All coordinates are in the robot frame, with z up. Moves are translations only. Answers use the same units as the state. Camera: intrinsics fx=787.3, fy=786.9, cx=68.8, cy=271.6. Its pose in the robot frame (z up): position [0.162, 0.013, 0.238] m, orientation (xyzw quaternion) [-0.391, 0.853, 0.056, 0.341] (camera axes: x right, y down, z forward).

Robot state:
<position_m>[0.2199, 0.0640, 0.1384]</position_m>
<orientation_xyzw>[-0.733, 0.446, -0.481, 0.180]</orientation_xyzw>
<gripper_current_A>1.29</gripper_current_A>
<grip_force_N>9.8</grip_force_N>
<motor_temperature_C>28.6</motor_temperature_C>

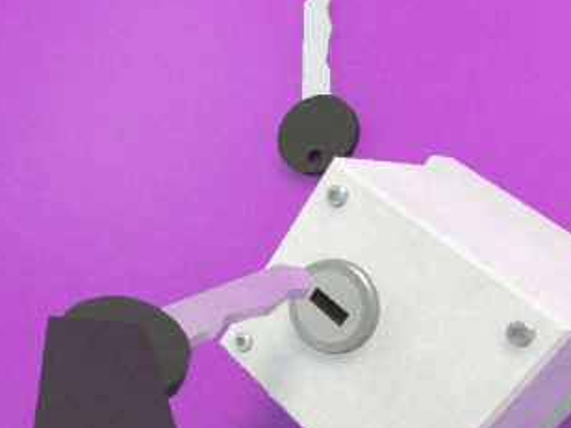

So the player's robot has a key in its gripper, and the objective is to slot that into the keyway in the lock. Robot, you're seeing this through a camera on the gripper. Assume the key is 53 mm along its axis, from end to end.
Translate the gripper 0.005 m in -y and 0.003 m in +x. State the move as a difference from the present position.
[0.0030, -0.0050, 0.0000]
